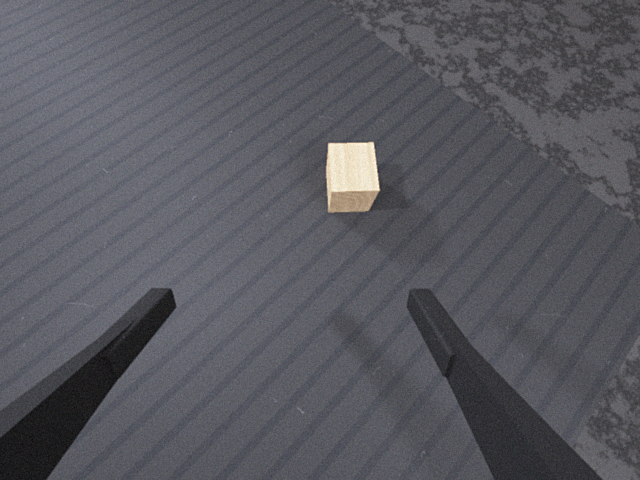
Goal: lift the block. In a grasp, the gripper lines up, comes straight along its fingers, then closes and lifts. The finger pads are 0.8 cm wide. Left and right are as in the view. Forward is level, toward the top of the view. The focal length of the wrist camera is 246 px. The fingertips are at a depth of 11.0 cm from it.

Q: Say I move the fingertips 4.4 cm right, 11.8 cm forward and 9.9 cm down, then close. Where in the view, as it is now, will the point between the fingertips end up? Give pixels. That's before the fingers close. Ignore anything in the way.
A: (349, 180)

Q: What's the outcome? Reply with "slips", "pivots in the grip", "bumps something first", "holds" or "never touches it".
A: holds

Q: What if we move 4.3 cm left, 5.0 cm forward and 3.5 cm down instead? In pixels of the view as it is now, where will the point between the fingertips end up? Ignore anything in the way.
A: (232, 221)

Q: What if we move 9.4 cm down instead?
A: (302, 305)

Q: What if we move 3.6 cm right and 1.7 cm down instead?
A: (364, 300)

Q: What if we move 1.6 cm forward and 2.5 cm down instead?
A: (297, 272)
